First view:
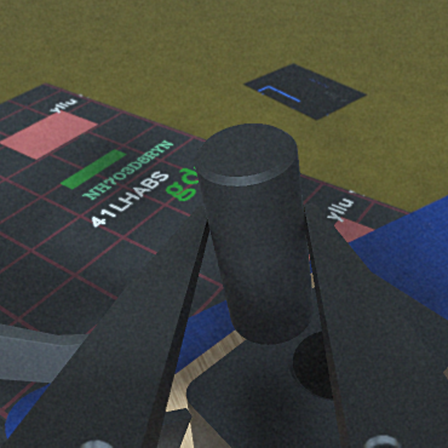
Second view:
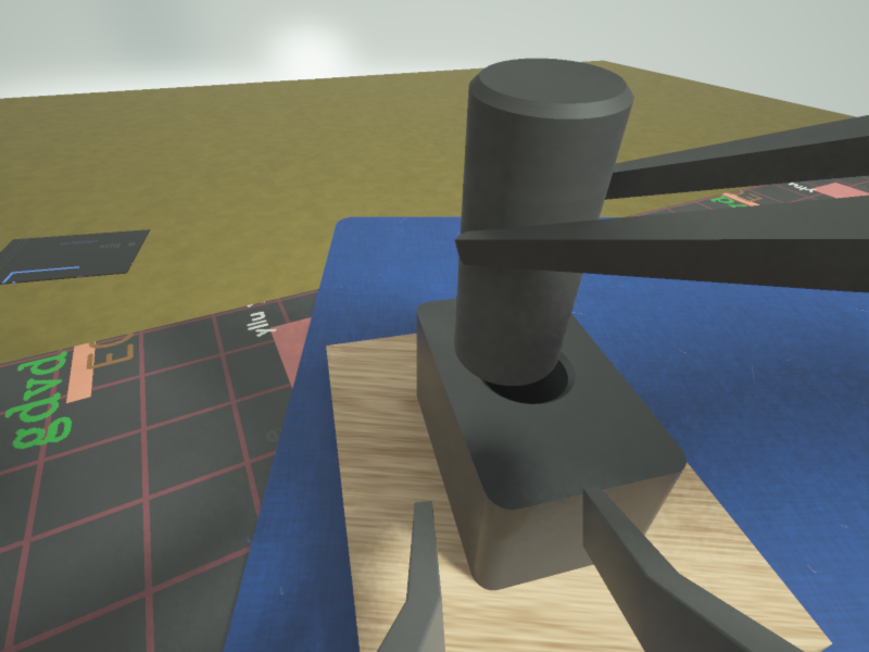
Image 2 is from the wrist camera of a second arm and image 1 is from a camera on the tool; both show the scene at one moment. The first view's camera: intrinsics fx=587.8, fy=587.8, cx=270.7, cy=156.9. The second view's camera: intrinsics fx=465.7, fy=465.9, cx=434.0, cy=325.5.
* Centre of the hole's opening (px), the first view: (333, 359)
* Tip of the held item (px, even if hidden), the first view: (272, 312)
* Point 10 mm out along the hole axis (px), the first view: (334, 342)
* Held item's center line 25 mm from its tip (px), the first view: (264, 263)
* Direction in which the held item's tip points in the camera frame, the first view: [0.11, 0.81, 0.58]
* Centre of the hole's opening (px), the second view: (524, 367)
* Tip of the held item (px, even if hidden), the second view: (505, 349)
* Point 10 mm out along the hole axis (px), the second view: (529, 346)
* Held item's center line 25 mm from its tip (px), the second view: (516, 281)
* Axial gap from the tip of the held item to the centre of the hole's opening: 25.2 mm
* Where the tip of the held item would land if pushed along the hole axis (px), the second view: (496, 408)
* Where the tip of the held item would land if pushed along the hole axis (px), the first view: (273, 357)
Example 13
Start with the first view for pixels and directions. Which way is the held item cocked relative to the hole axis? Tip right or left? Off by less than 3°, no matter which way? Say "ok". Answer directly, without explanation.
Right
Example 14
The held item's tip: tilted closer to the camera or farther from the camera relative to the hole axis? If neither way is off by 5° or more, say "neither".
neither
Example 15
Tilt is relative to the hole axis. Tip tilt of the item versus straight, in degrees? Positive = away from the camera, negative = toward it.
+3°
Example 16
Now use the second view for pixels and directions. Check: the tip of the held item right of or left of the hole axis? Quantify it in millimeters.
7.1 mm left
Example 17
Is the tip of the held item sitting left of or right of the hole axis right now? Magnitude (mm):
7.1 mm left
